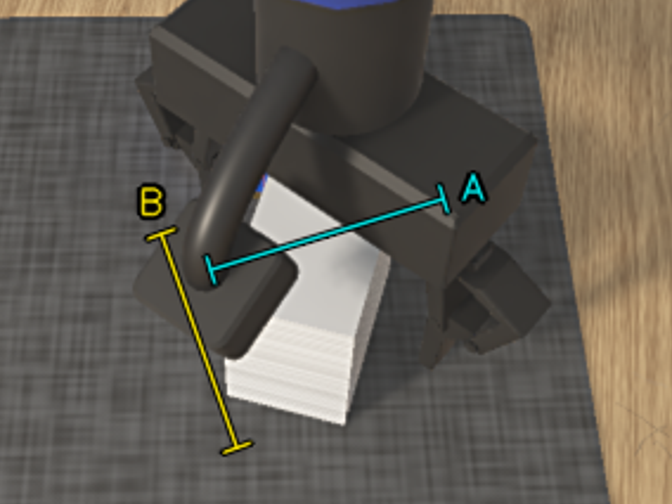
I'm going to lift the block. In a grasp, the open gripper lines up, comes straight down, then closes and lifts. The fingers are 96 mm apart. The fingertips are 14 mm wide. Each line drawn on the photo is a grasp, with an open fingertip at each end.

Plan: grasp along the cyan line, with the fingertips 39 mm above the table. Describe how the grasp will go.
It's held firmly, and lifts cleanly.
